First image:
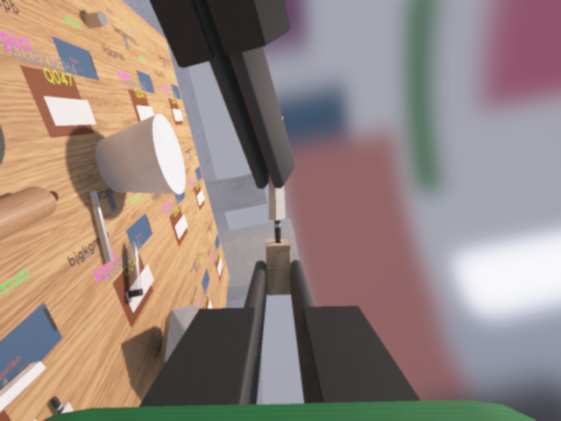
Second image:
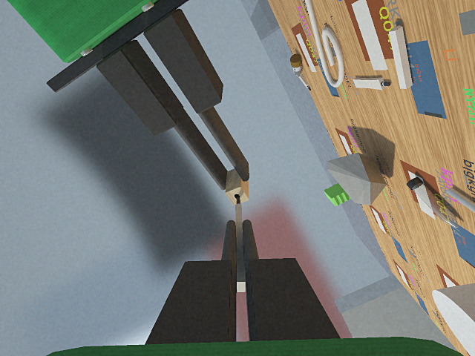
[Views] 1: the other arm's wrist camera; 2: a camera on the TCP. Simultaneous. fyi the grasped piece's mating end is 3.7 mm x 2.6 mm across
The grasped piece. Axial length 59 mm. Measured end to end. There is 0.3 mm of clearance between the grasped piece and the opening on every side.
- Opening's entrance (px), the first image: (278, 242)
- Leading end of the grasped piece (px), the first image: (277, 241)
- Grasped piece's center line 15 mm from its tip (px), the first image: (277, 210)
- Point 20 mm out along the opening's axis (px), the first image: (277, 200)
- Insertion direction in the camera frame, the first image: [0.01, 0.99, 0.14]
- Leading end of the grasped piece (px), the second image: (238, 198)
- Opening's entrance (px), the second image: (237, 196)
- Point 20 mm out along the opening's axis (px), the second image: (236, 218)
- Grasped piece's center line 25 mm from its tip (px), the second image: (239, 228)
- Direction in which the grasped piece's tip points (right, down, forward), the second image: [-0.02, -0.64, 0.77]
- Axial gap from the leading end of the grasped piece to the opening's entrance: 0 mm
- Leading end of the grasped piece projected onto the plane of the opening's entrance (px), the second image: (238, 197)
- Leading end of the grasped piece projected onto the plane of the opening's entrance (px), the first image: (277, 241)
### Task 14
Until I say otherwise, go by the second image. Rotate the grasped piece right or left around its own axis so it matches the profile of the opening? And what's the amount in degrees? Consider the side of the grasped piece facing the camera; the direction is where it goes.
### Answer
Unclear from this view: somewhere between 68 degrees left and 14 degrees left. A closer look or another angle would help.
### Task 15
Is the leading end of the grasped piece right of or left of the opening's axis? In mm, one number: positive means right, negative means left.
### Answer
1
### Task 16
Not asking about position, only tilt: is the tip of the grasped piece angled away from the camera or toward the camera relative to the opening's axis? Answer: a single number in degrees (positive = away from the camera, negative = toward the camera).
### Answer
-3
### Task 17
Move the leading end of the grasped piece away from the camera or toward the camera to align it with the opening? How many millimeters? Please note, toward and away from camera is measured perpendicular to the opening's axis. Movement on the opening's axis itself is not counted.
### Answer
1 mm toward
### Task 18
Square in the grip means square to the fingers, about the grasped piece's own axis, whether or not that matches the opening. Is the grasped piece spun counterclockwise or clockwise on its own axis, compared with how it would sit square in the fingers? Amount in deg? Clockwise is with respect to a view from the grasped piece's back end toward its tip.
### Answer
Hard to tell from this view: somewhere between 32 degrees clockwise and 22 degrees counterclockwise. I'd look again from closer, or from another side.
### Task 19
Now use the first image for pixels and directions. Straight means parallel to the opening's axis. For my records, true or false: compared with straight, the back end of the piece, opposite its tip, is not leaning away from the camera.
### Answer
False
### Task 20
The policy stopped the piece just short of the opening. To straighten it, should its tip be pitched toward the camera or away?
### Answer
Its tip should be pitched away from the camera.
